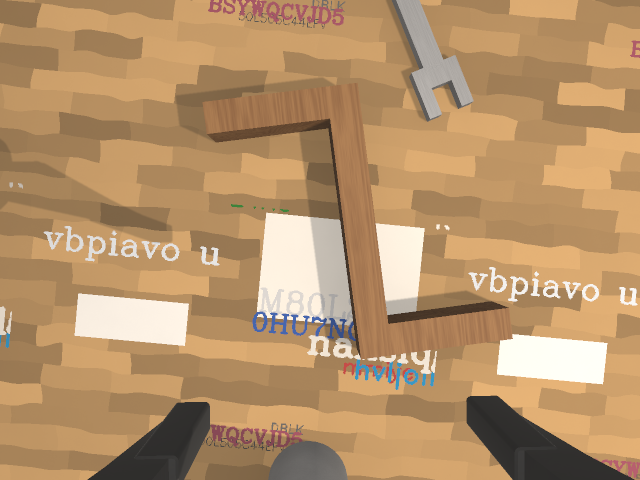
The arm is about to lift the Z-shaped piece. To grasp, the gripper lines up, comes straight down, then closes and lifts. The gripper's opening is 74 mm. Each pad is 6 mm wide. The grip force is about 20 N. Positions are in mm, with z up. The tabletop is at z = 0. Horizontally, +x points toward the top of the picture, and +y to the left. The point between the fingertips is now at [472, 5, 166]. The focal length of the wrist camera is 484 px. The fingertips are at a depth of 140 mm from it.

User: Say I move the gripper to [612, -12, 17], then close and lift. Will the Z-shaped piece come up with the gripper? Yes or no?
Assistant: No

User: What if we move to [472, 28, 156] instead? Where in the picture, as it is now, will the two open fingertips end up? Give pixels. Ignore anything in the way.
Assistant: [144, 403] and [384, 398]

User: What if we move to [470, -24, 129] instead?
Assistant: [313, 381] and [513, 377]
